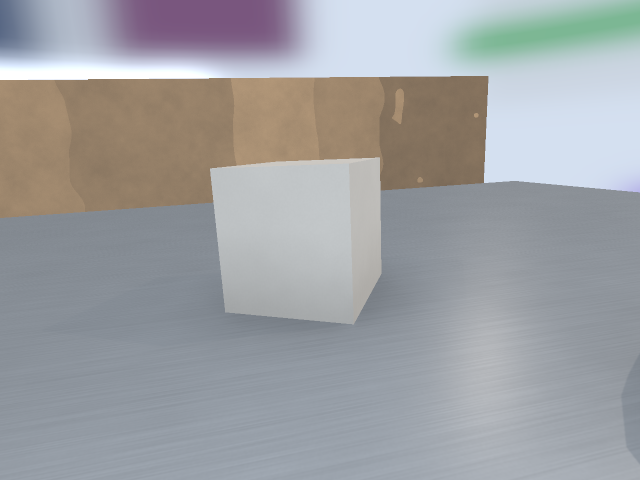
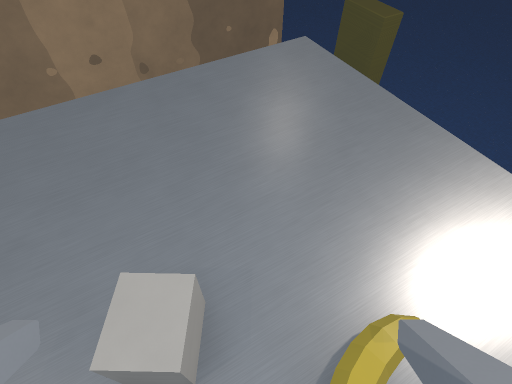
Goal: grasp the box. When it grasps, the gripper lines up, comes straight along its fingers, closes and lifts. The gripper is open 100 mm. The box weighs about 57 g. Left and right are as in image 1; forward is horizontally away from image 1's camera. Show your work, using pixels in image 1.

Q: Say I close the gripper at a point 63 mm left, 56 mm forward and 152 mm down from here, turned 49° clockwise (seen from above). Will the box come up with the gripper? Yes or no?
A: Open fingertips: [250, 204] and [323, 234]
Their height above the table: 38 mm
Way in: clear.
The fingers overlap it by 37 mm from their tips.
They meet a corner or a slope.
That's too steep for friction to hold.
Answer: No
